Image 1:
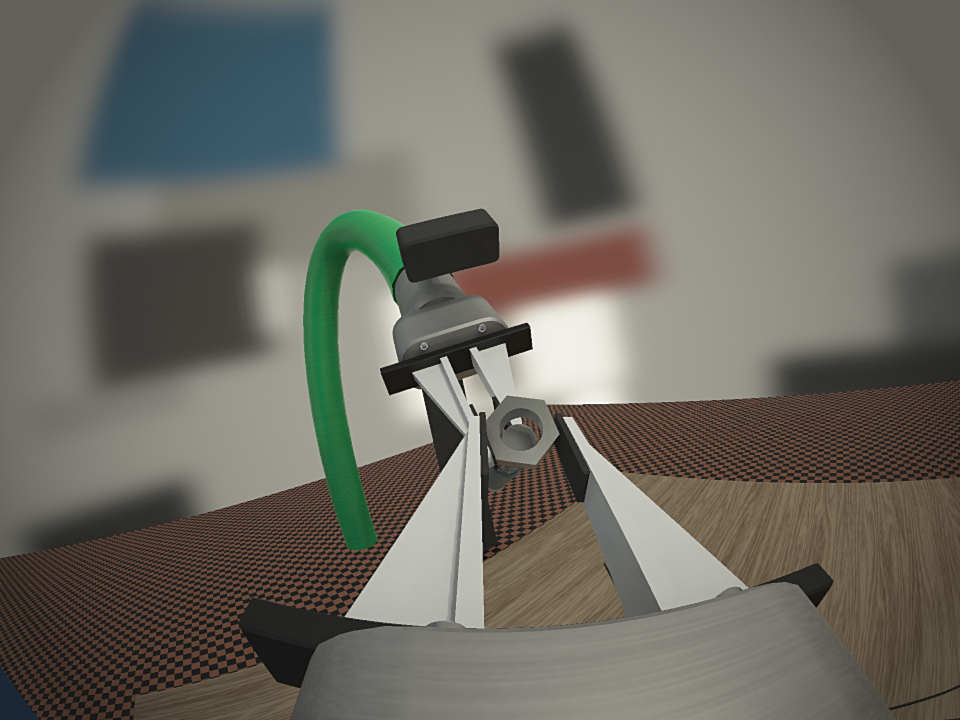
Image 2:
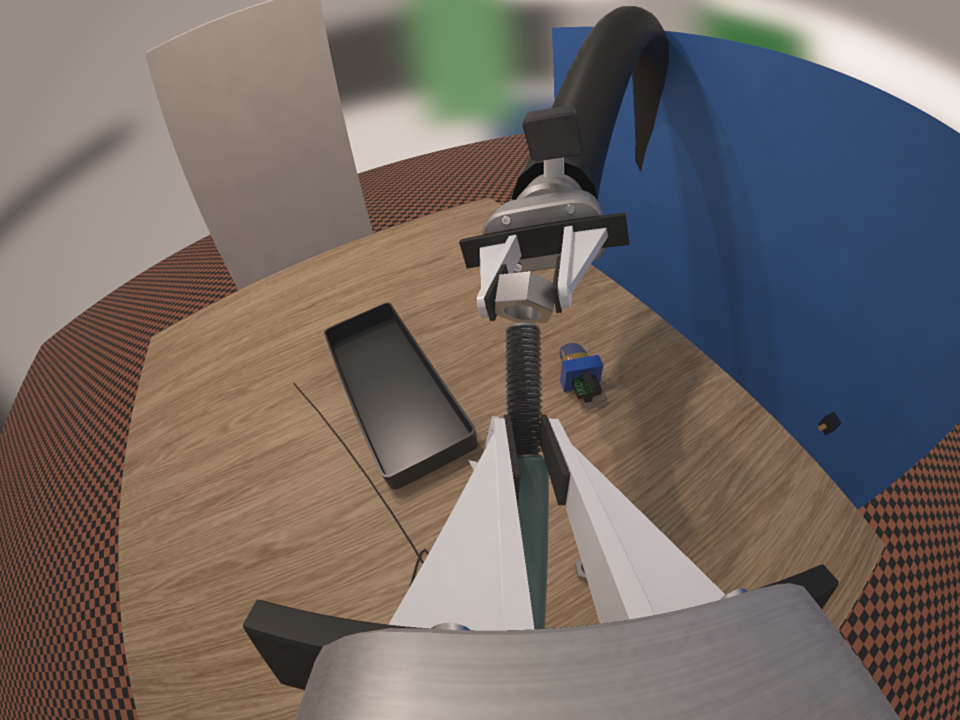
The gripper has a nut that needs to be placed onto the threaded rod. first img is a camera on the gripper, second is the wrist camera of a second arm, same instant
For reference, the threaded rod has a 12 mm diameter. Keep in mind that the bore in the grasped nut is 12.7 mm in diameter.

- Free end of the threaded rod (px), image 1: [519, 440]
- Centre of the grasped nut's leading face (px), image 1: [521, 437]
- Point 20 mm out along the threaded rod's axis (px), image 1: [528, 426]
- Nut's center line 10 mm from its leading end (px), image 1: [520, 429]
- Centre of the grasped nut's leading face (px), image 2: [522, 313]
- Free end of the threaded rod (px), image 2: [522, 328]
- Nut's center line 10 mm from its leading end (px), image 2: [525, 286]
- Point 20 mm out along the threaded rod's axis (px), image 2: [521, 276]
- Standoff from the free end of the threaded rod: 5.8 mm
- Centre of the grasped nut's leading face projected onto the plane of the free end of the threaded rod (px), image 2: [522, 328]
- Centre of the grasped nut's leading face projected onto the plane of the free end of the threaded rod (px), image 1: [519, 440]

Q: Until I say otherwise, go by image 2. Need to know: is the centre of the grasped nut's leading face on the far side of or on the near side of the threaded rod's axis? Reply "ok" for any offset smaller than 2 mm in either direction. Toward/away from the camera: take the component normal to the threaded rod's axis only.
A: ok

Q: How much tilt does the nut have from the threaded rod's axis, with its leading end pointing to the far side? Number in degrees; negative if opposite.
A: 2

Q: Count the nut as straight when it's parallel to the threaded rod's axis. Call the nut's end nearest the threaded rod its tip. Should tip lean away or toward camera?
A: toward

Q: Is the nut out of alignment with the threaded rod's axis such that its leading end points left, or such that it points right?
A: Left
